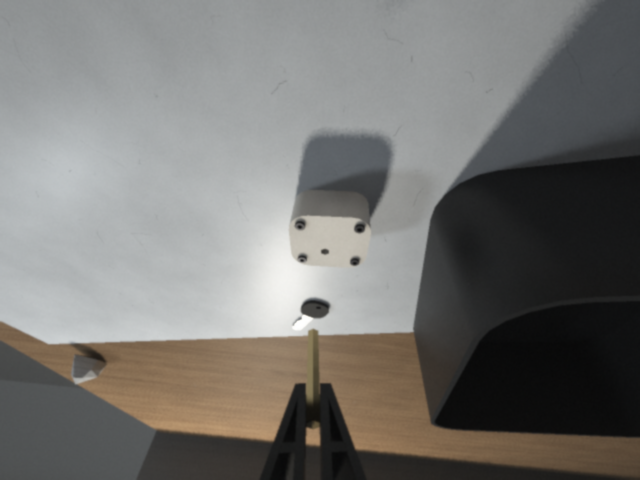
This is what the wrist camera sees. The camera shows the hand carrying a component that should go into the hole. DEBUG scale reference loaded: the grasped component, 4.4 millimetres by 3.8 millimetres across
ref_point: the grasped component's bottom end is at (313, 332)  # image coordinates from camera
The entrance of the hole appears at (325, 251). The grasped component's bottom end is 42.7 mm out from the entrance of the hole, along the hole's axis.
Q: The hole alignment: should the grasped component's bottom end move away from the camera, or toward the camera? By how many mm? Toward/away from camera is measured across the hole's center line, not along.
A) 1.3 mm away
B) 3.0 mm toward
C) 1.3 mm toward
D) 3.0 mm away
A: A
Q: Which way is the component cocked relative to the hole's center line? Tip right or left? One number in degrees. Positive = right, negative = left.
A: -4
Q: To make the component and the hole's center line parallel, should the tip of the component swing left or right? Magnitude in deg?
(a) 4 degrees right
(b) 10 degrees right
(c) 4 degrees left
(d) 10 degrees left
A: a
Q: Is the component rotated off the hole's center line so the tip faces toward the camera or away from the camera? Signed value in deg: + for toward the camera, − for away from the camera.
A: -20
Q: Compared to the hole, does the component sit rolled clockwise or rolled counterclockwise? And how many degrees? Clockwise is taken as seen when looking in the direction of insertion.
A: Hard to tell from this view: somewhere between 11 degrees clockwise and 28 degrees counterclockwise. I'd look again from closer, or from another side.
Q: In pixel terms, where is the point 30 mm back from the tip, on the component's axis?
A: (313, 413)
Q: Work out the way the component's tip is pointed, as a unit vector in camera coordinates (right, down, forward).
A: [-0.02, -0.44, 0.90]
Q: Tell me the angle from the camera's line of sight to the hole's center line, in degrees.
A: 47 degrees
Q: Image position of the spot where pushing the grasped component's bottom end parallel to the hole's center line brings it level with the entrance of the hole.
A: (320, 249)
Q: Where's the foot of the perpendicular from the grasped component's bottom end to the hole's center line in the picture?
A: (318, 334)
